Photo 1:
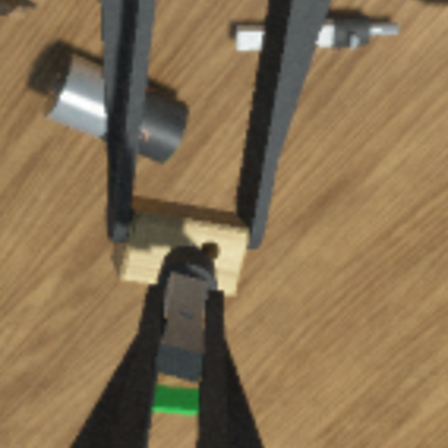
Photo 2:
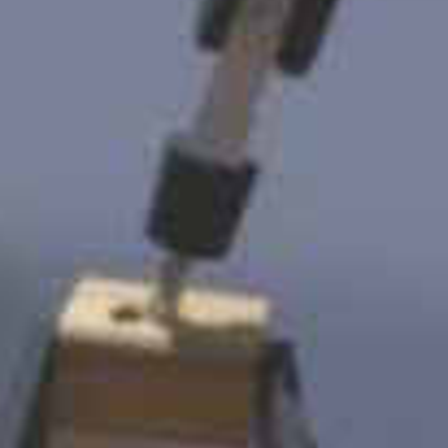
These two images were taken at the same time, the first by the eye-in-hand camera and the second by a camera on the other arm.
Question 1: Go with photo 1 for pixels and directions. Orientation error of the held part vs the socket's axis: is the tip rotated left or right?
Right

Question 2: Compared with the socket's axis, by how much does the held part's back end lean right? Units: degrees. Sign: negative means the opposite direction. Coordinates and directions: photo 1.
-14

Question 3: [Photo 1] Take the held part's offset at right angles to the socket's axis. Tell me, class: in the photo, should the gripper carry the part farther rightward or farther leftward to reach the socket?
It should carry it farther rightward.

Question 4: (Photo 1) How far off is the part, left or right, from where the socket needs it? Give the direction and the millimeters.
4.6 mm left

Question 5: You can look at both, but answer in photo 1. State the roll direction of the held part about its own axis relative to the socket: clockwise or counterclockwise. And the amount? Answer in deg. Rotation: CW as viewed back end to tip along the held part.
Unclear from this view: somewhere between 14° clockwise and 21° counterclockwise. A closer look or another angle would help.
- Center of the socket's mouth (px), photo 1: [209, 251]
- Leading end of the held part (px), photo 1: [190, 250]
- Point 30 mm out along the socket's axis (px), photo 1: [242, 296]
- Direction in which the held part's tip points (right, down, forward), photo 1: [0.05, -0.29, 0.96]
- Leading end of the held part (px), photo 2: [160, 313]
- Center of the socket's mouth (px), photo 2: [127, 314]
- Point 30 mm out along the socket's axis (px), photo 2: [136, 110]
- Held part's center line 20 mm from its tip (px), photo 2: [204, 184]
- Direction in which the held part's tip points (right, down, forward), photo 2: [-0.28, 0.88, 0.39]
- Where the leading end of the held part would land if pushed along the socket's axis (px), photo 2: [160, 317]
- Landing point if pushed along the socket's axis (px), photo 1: [189, 250]

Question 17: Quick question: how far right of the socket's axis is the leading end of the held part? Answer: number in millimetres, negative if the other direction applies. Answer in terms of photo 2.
4.6

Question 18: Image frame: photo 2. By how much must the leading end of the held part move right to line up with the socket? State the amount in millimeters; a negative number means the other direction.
-4.6
